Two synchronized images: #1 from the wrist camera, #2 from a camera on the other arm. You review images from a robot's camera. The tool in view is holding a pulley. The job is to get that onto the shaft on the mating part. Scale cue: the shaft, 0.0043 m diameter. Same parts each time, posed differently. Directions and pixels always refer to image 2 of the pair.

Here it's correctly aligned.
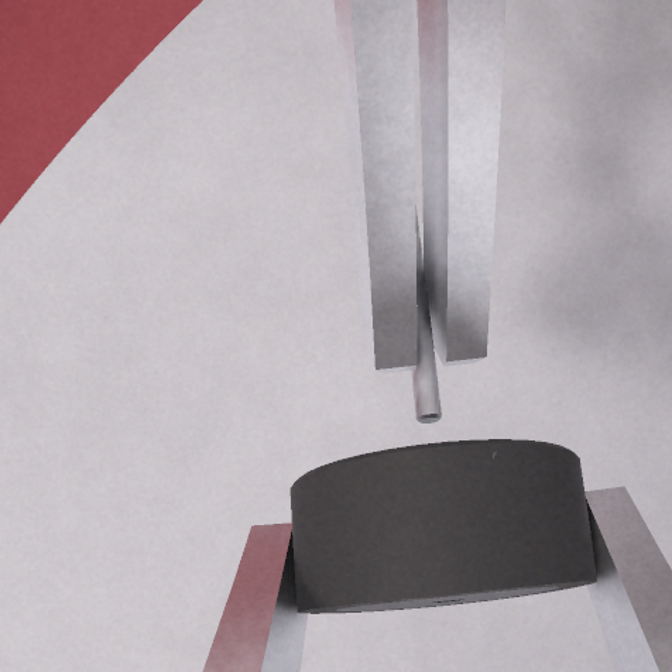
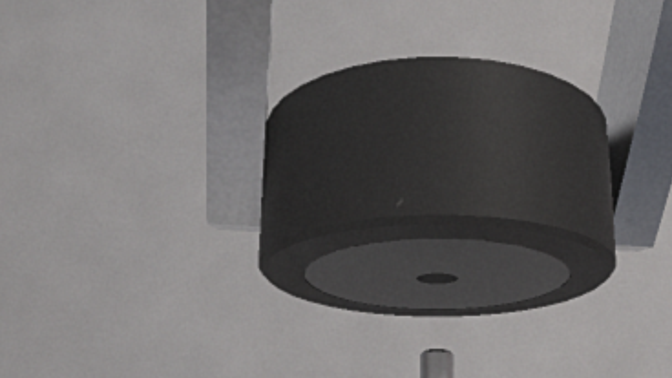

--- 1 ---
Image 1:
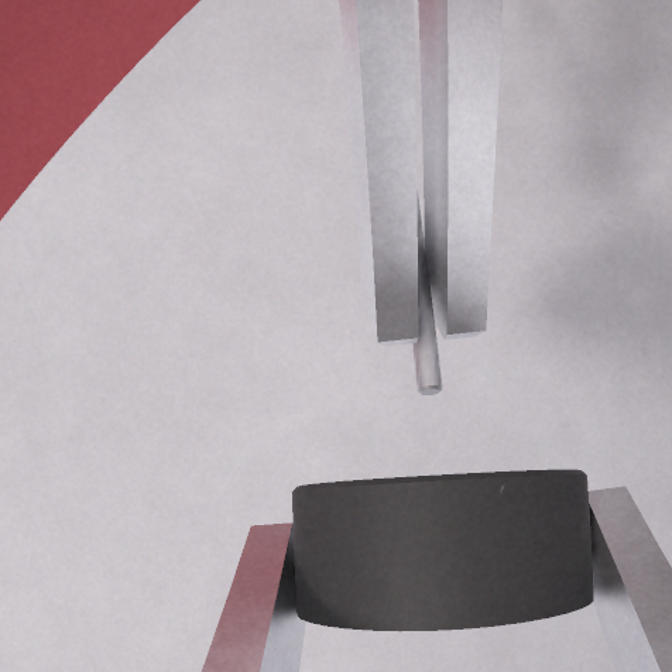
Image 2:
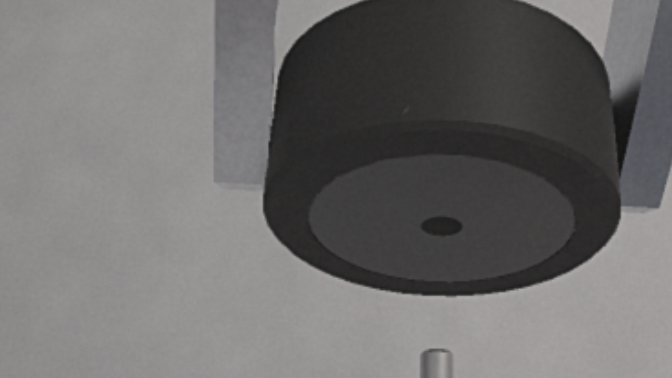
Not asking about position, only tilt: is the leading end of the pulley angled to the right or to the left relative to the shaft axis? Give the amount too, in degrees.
1.2° left
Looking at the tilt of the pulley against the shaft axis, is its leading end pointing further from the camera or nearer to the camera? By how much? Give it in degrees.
9.6° nearer
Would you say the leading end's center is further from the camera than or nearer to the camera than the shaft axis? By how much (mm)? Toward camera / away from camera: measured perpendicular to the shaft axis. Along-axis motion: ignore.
2.7 mm nearer
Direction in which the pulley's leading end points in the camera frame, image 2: [-0.06, 0.89, -0.46]

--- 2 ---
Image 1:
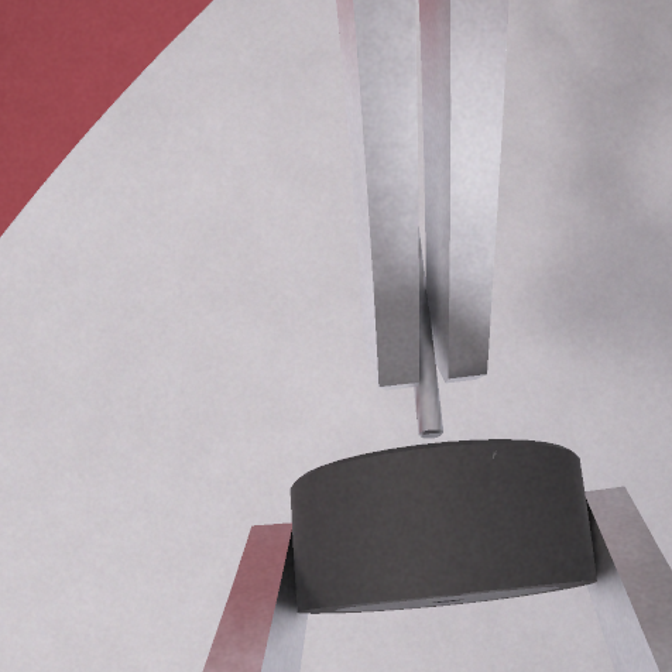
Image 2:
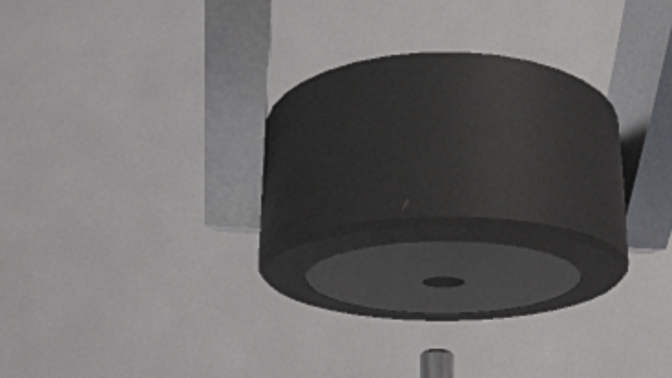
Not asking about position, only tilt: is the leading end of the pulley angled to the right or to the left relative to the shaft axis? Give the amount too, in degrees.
0.0°
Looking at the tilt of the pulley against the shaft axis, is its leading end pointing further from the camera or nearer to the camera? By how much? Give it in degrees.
0.0°
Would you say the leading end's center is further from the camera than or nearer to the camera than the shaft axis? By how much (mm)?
4.0 mm nearer
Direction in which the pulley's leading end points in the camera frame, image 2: [-0.03, 0.95, -0.31]

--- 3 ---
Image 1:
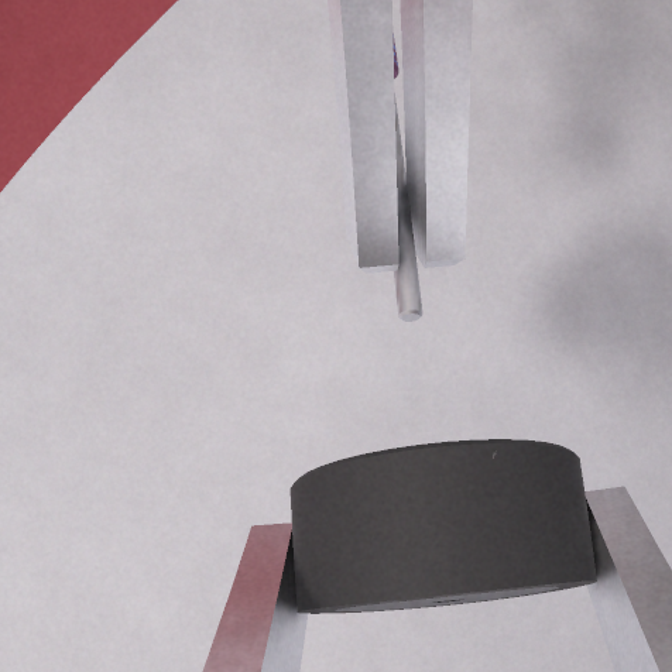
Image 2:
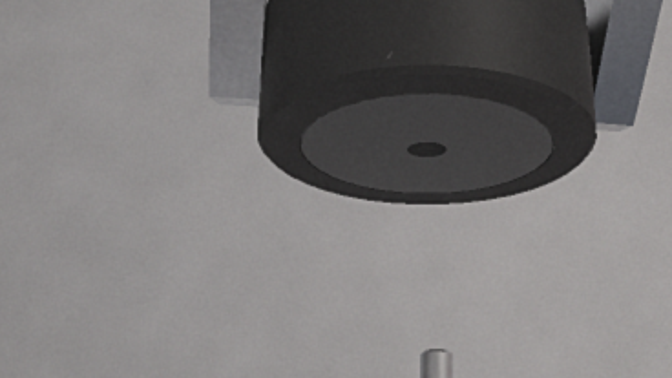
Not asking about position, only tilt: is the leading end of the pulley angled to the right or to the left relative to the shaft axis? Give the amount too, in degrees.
0.0°
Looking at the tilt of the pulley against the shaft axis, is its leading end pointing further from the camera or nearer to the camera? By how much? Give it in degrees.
0.0°
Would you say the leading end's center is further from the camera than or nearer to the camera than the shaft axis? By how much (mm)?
0.6 mm further
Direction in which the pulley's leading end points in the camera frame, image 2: [-0.03, 0.95, -0.31]

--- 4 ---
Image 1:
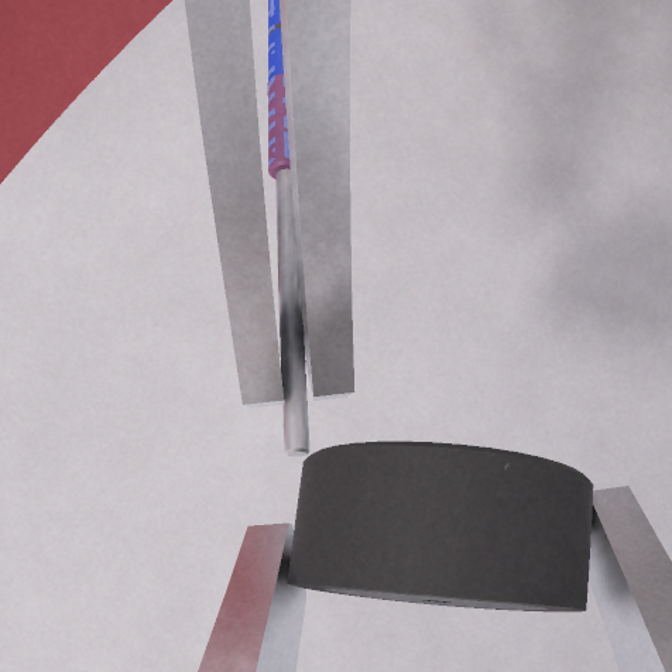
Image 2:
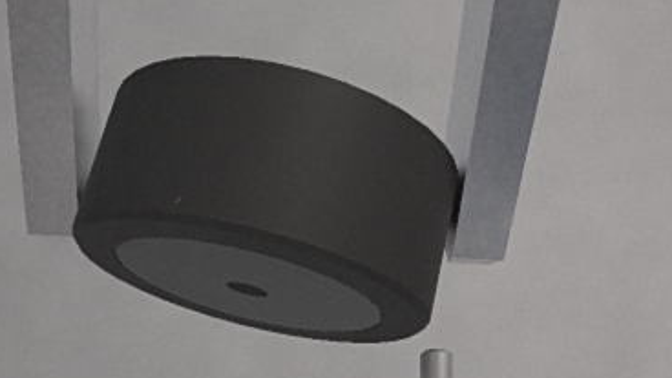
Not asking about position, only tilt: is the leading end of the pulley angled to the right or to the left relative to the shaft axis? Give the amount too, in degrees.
10.8° left
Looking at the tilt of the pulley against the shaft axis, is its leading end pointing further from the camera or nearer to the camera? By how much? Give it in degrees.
1.1° nearer
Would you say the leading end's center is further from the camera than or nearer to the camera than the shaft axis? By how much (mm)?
3.1 mm nearer
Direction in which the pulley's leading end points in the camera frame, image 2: [-0.21, 0.92, -0.32]

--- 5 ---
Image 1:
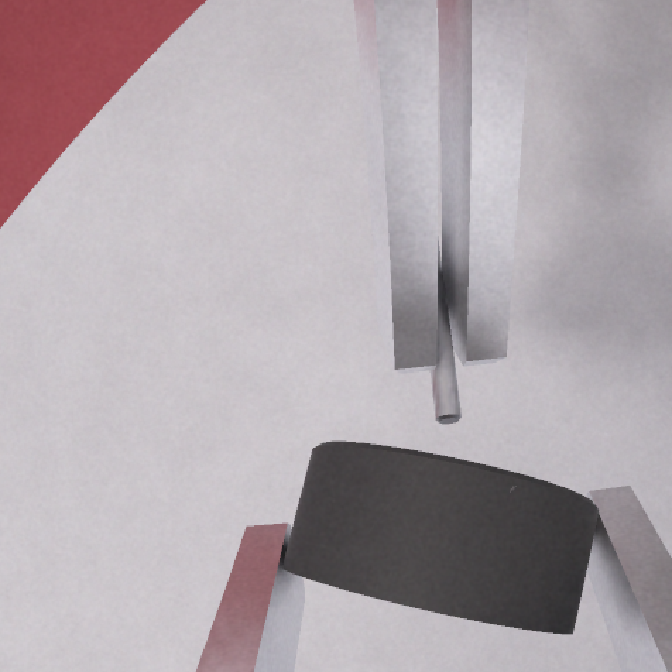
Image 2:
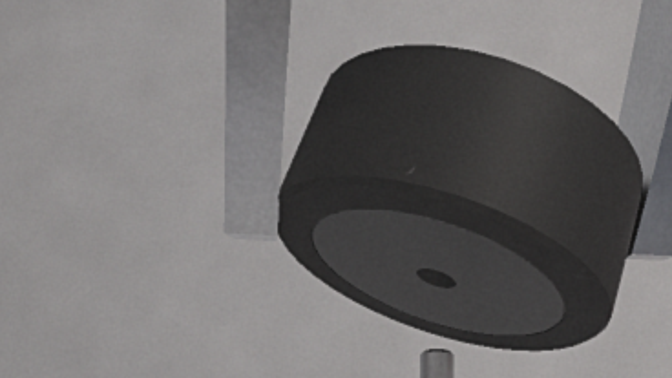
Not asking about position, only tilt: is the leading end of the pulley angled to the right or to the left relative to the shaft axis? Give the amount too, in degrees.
17.5° left
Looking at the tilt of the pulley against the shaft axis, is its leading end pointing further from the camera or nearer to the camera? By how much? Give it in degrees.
7.6° nearer
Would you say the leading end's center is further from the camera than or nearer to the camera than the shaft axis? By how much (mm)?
0.4 mm further
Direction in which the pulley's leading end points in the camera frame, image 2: [-0.34, 0.86, -0.38]
